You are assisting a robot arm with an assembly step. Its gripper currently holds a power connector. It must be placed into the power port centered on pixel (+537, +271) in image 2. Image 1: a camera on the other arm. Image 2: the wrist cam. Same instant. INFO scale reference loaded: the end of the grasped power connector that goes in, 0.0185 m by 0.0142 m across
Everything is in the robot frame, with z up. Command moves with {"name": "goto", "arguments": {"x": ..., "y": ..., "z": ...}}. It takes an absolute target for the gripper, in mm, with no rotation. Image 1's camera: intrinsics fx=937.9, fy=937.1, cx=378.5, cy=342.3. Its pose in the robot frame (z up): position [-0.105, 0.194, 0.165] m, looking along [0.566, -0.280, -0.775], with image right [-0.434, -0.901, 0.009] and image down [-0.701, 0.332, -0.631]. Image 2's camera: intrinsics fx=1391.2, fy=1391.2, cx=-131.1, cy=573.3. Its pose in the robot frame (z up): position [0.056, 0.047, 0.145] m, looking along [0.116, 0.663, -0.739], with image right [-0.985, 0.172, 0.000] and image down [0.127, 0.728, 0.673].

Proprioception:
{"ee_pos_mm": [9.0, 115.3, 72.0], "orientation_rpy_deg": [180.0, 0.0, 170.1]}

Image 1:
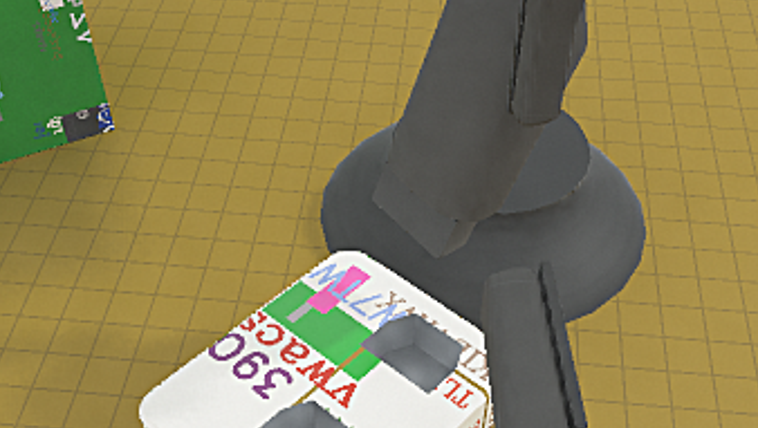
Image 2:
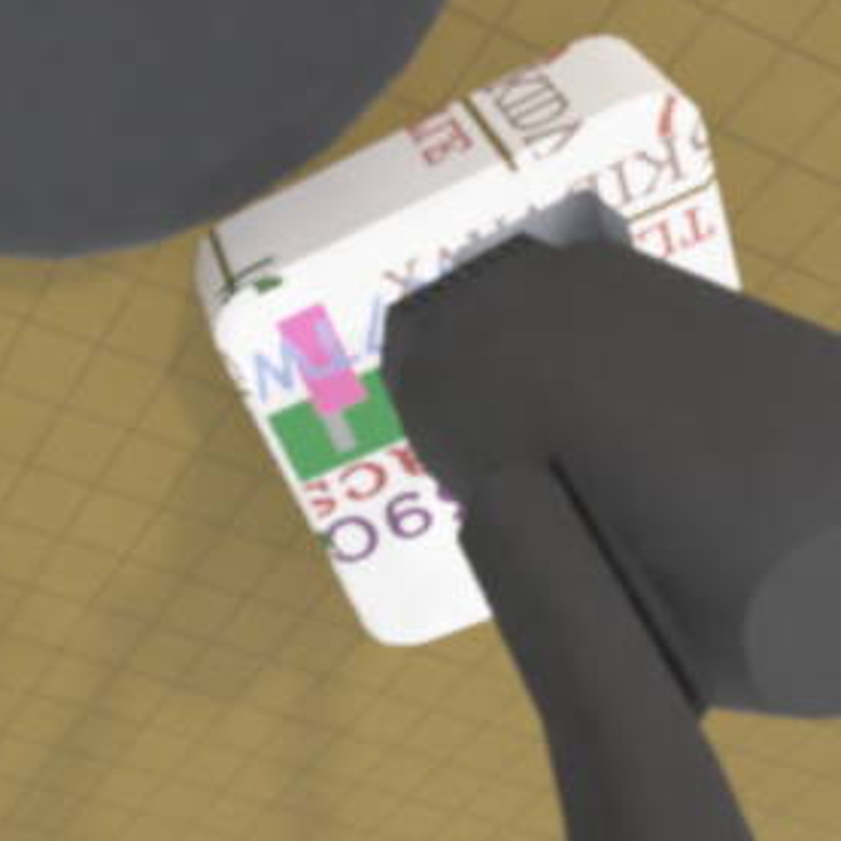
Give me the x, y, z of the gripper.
[9.0, 115.3, 72.0]
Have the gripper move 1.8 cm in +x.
{"name": "goto", "arguments": {"x": 27.0, "y": 115.3, "z": 72.0}}
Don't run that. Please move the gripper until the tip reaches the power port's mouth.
{"name": "goto", "arguments": {"x": -4.8, "y": 123.8, "z": 50.6}}
